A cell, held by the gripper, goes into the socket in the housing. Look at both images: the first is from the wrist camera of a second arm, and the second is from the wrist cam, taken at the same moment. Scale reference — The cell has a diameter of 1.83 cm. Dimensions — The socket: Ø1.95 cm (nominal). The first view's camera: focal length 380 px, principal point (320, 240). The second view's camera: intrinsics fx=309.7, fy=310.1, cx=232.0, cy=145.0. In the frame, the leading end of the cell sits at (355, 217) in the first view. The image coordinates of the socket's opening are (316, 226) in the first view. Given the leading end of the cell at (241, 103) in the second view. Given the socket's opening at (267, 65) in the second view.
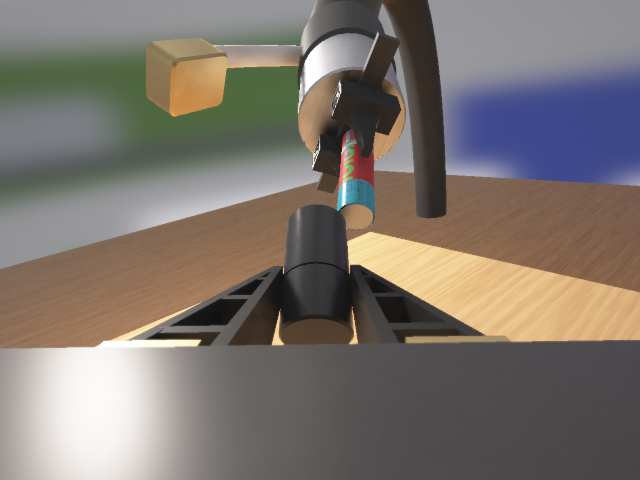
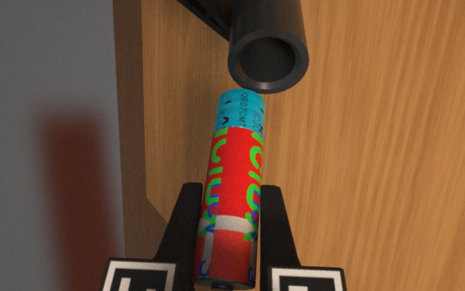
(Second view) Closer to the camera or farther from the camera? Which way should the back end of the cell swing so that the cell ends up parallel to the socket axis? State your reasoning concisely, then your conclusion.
If it were straight, the cell would be seen about 46° from end-on
It's seen about 51° from end-on
Its back end leans 51 - 46 = 5° farther from the camera, so its tip points closer to the camera
So: closer
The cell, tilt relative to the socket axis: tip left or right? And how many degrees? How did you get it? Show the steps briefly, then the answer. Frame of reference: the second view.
Tip at (241, 103)
50 mm back along its center line: (228, 231)
If it were straight, that would be at (236, 228)
The difference has a component of 8.9 px left
At about 3.34 px/mm, that's 8.9 / 3.34 = 2.7 mm
Its back end leans asin(2.7 / 50) = 3° that way, so its tip points right
So: 3° right
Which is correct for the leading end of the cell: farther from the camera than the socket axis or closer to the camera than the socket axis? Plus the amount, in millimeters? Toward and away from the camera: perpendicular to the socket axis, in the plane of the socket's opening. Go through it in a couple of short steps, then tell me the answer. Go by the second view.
The second view: tip at (241, 103), socket at (267, 65)
The first view: tip at (355, 217), socket at (316, 226)
Let g be the gap along the axis, d the offset away from the second view's camera, and s the offset to the right in the second view
s ≈ -9.5 mm
In the second view it looks 14.0 mm out along the axis: 0.64 g + 0.77 d + 0.05 s = 14.0
In the first view it looks 4.6 mm out along the axis: 0.7 g - 0.24 d - 0.68 s = 4.6
Solving: g = 2.9 mm, d = 16.3 mm
So: 16.3 mm farther
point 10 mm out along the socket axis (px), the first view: (316, 212)
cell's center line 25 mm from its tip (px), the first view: (356, 183)
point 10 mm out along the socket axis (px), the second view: (268, 84)
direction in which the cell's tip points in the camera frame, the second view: [0.10, -0.85, 0.52]
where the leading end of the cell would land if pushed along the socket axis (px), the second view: (241, 98)
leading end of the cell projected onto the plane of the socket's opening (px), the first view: (356, 221)
